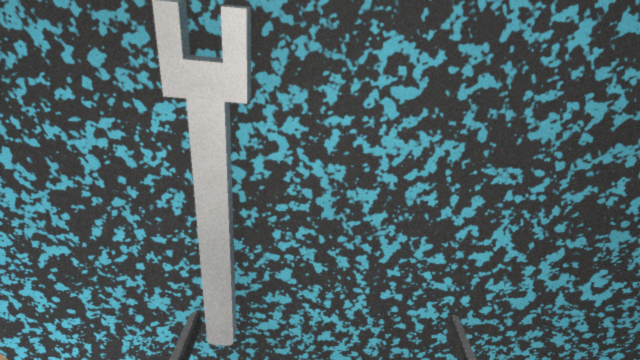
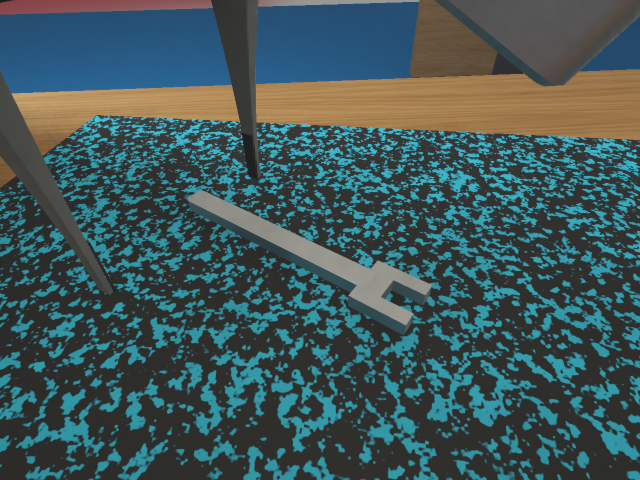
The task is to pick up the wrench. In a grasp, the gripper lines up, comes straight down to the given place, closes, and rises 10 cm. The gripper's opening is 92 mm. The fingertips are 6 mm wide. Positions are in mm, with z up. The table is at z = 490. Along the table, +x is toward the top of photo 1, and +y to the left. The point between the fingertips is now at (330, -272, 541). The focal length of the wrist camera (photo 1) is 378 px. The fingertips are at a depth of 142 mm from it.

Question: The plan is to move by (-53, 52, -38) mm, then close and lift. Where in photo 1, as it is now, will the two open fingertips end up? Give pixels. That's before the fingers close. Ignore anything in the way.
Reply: (139, 329) and (311, 331)

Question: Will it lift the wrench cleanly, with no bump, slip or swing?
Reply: No.

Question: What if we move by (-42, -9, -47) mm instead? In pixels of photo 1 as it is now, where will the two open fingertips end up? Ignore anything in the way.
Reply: (254, 301) and (426, 303)

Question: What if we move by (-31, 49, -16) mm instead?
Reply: (114, 334) and (316, 336)

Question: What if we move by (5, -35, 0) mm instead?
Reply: (293, 308) and (544, 311)

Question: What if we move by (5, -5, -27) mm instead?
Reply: (229, 260) and (442, 262)
